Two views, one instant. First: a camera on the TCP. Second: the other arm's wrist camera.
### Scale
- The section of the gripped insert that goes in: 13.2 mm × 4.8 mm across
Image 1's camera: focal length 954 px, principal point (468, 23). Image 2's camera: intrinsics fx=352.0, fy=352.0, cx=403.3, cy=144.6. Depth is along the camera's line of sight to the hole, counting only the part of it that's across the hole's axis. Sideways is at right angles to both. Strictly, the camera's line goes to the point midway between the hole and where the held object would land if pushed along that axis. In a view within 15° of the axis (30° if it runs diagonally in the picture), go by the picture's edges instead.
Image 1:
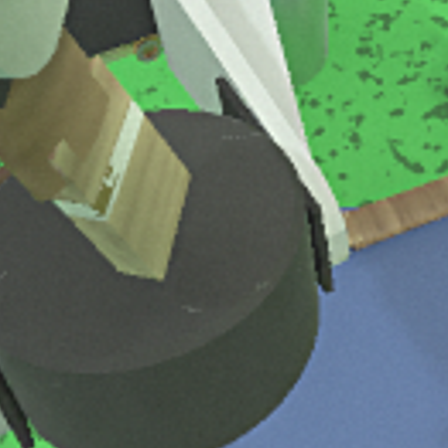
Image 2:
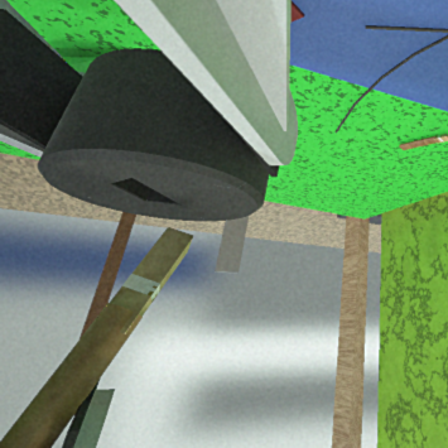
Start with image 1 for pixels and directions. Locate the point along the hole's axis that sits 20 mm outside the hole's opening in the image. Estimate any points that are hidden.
(63, 69)
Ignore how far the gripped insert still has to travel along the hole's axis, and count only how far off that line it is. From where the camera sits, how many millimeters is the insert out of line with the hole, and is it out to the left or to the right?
3.2 mm, to the right
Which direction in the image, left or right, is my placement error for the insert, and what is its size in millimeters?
Right, 3.2 mm
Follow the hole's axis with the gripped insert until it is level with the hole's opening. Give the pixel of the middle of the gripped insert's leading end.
(166, 267)
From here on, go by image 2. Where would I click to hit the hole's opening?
(144, 193)
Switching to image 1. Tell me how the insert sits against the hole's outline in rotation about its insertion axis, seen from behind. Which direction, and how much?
Clockwise, 32 degrees
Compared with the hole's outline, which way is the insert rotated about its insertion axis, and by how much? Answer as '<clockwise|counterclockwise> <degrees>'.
clockwise 32
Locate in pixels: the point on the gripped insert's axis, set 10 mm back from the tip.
(97, 164)
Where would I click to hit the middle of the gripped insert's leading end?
(155, 232)
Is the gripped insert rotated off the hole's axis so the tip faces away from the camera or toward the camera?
toward
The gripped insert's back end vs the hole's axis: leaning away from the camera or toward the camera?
away
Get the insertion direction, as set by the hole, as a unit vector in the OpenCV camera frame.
[-0.01, 0.77, 0.63]
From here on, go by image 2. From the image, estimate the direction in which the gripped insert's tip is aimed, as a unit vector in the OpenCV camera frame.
[0.27, -0.74, 0.62]
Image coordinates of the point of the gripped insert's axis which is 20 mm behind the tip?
(96, 350)
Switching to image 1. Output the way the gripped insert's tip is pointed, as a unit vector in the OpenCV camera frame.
[0.33, 0.74, 0.59]
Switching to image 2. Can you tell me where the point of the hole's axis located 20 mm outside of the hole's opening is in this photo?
(99, 319)
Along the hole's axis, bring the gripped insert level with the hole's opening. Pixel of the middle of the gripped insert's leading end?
(187, 210)
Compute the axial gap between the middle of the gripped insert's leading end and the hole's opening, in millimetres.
5.5 mm
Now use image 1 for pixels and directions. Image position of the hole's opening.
(111, 210)
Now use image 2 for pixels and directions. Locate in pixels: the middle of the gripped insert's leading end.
(179, 237)
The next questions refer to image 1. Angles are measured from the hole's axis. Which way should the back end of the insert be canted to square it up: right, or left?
It should be canted right.
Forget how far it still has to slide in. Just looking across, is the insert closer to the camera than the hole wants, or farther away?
closer
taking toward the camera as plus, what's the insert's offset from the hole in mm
+9.8 mm
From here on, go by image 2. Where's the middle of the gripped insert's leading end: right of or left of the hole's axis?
right
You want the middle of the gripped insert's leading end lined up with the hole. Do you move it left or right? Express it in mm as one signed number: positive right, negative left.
-7.6
